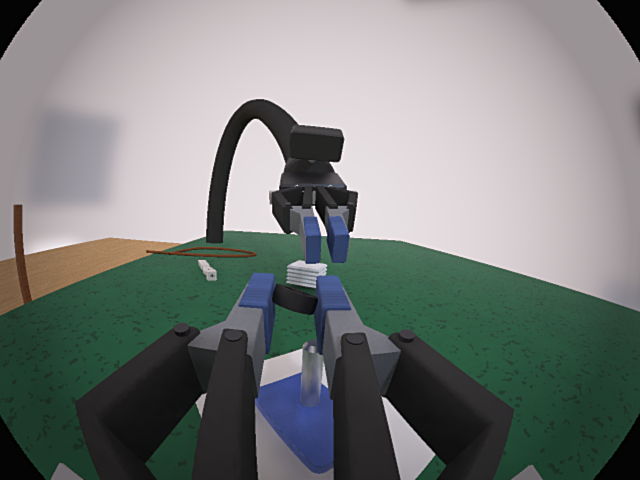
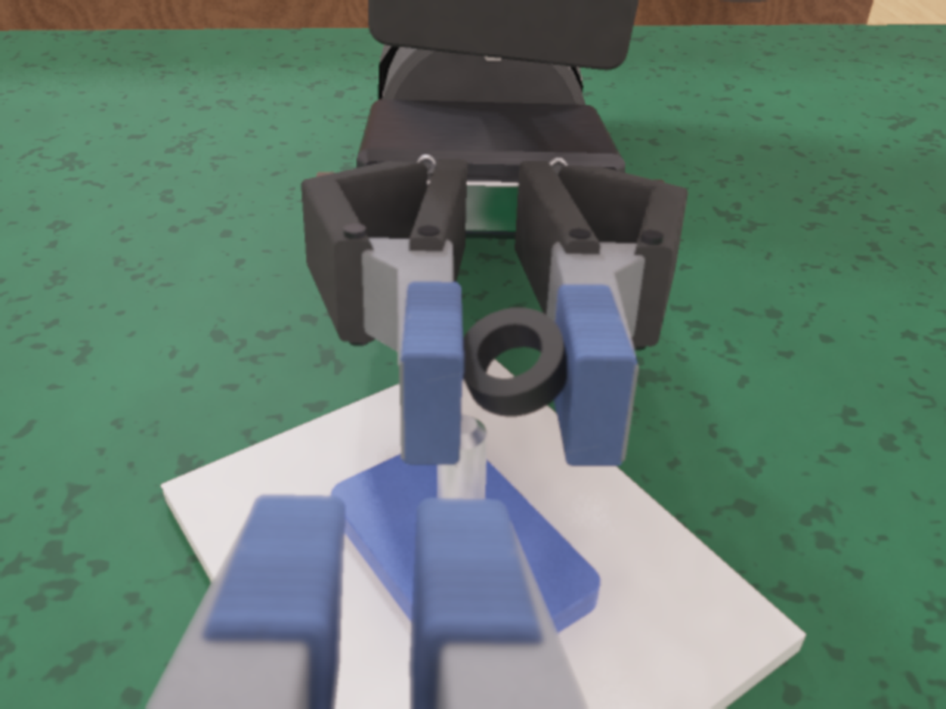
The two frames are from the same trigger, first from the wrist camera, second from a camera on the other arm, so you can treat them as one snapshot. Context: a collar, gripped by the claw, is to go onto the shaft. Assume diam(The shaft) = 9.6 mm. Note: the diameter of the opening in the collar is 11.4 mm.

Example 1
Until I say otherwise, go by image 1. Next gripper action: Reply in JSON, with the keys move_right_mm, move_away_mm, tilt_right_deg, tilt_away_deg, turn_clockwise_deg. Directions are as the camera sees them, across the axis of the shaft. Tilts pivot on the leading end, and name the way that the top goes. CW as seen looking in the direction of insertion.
{"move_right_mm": 9.9, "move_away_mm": -2.6, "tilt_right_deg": -15, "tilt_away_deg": -15, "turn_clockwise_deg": 0}

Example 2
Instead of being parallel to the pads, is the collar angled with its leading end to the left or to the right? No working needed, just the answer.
left
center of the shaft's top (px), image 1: (314, 342)
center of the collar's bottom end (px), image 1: (292, 307)
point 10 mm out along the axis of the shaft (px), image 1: (315, 322)
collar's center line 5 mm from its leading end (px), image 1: (296, 295)
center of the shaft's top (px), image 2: (462, 424)
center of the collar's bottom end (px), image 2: (518, 373)
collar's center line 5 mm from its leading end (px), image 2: (511, 356)
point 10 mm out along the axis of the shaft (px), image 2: (462, 384)
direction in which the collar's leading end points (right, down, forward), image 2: [0.25, 0.59, 0.77]
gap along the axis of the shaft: 15 mm
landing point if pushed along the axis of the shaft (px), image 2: (514, 435)
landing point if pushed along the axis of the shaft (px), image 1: (291, 338)
